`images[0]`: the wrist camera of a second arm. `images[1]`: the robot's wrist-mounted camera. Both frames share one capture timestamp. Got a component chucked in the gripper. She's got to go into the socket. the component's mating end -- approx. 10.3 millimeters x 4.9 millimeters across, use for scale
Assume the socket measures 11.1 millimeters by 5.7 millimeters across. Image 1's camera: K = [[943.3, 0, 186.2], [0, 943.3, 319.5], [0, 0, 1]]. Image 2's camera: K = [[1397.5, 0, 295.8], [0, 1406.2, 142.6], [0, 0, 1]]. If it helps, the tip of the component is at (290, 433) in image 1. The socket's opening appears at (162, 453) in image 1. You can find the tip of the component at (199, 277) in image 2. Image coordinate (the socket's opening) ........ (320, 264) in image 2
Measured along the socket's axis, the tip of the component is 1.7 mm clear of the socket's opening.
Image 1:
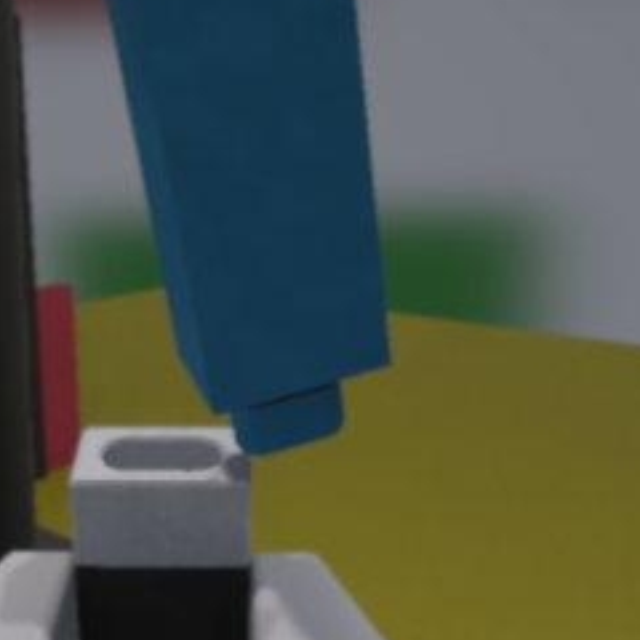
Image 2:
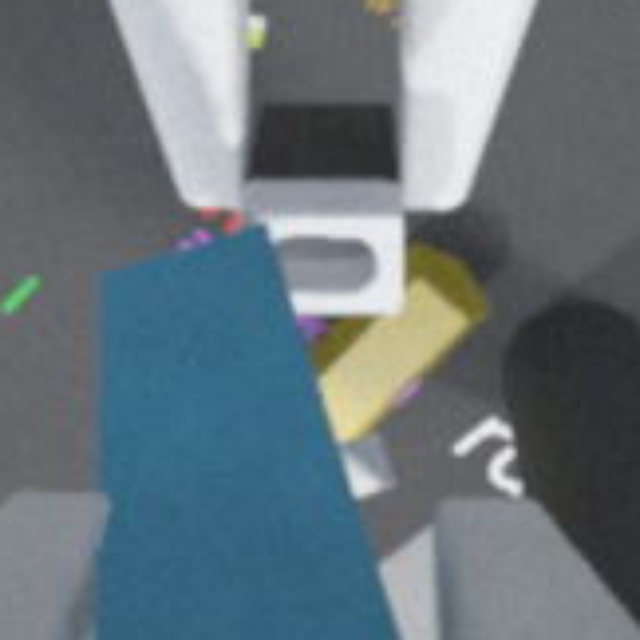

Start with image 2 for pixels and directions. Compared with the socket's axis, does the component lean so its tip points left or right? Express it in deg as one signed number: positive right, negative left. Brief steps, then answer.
Tip at (199, 277)
50 mm back along its center line: (249, 577)
If it were straight, that would be at (117, 626)
The difference has a component of 123.7 px right
At about 16.23 px/mm, that's 123.7 / 16.23 = 7.6 mm
Its rear end leans asin(7.6 / 50) = 9° that way, so its tip points left
So: -9
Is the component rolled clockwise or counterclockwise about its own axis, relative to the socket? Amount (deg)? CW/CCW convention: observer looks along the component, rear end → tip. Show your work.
Across its tip, its midline runs from (151, 292) to (247, 261)
Matched to the socket, that would run from (149, 280) to (249, 274)
So it's rolled about 16° counterclockwise
So: 16° counterclockwise
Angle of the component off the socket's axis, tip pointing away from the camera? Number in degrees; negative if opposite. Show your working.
If it were straight, the component would be seen about 26° from end-on
It's seen about 22° from end-on
Its rear end leans 26 - 22 = 4° toward the camera, so its tip points away from the camera
So: +4
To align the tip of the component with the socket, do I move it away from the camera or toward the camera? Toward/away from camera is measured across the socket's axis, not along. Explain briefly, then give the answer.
Image 2: tip at (199, 277), socket at (320, 264)
Image 1: tip at (290, 433), socket at (162, 453)
Let g be the gap along the axis, d the offset away from image 2's camera, and s the offset to the right in image 2
s ≈ -11.3 mm
In image 2 it looks 1.8 mm out along the axis: 0.42 g + 0.9 d + 0.09 s = 1.8
In image 1 it looks 1.4 mm out along the axis: 0.87 g + 0.47 d + 0.1 s = 1.4
Solving: g = 1.6 mm, d = 2.4 mm
So: toward
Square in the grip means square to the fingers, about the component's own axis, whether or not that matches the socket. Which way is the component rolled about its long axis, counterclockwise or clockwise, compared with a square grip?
counterclockwise
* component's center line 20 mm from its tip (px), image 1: (258, 225)
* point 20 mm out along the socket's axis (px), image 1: (158, 240)
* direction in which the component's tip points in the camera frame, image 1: [0.17, 0.90, 0.41]
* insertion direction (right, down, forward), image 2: [0.04, -0.34, 0.94]
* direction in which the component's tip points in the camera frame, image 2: [-0.13, -0.28, 0.95]
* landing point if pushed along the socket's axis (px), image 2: (201, 269)
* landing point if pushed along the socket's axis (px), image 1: (289, 449)
